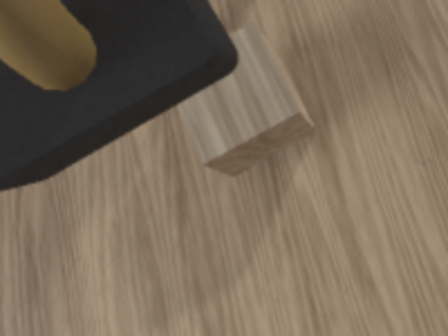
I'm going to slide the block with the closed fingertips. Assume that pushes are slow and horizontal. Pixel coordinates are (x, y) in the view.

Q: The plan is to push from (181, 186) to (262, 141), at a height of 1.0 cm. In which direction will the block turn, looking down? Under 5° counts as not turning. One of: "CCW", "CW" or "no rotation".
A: CCW
